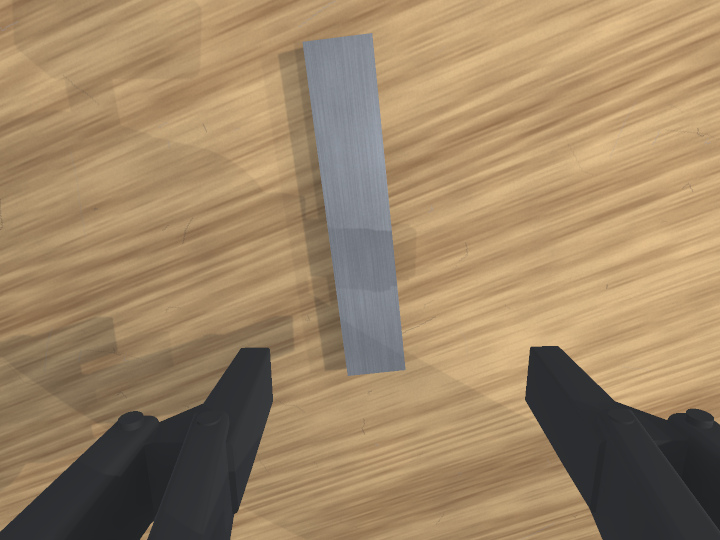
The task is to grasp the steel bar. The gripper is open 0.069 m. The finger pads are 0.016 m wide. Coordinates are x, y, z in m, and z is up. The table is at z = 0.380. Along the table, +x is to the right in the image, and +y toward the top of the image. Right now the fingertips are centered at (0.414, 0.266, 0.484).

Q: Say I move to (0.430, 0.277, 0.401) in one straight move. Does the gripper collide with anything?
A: No
